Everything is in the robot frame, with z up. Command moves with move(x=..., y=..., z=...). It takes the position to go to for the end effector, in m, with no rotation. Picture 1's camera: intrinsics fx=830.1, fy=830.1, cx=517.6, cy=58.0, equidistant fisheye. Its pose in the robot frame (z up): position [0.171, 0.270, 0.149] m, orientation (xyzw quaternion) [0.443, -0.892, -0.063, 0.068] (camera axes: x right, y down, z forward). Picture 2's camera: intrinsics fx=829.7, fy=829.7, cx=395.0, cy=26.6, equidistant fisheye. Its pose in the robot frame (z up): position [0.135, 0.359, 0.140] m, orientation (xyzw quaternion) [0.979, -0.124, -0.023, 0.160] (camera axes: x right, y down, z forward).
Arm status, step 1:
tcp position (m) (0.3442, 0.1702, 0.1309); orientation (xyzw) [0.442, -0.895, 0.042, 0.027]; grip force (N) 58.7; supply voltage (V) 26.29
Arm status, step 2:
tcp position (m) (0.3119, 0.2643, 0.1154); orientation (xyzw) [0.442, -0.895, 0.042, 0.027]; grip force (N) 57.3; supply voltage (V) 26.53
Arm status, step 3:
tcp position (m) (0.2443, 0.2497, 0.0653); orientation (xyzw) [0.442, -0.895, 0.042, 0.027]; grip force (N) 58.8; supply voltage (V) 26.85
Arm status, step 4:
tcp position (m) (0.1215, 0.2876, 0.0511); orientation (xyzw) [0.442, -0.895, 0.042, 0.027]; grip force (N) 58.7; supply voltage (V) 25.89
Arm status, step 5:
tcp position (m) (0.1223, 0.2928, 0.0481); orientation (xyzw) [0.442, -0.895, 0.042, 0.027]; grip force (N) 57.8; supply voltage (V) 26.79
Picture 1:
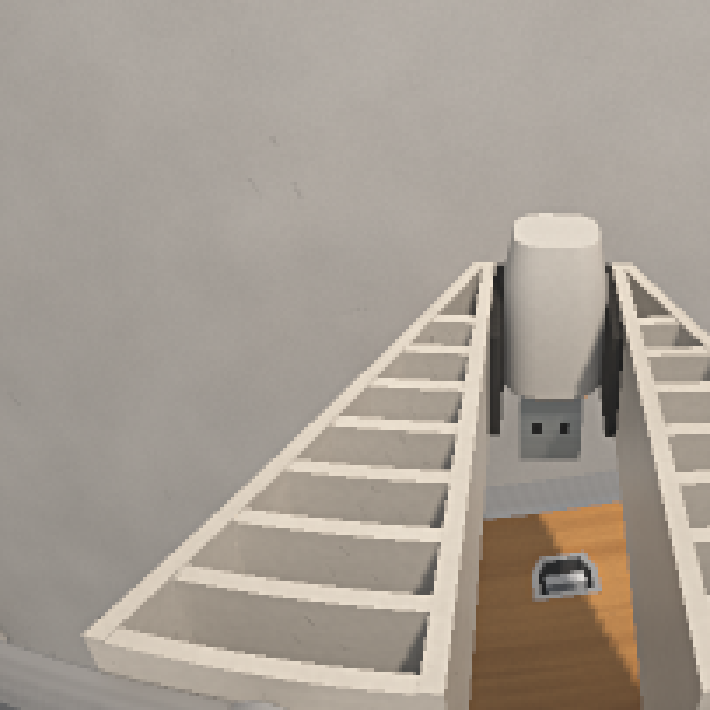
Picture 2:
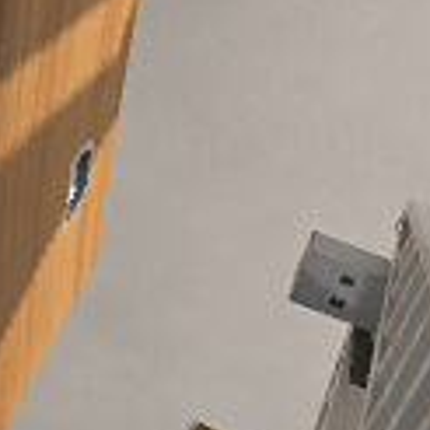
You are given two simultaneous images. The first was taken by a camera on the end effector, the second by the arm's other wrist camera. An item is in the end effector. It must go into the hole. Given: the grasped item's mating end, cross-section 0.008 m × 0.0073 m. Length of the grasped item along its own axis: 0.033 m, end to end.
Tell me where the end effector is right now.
(0.1223, 0.2928, 0.0481)

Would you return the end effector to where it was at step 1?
move(x=0.3442, y=0.1702, z=0.1309)
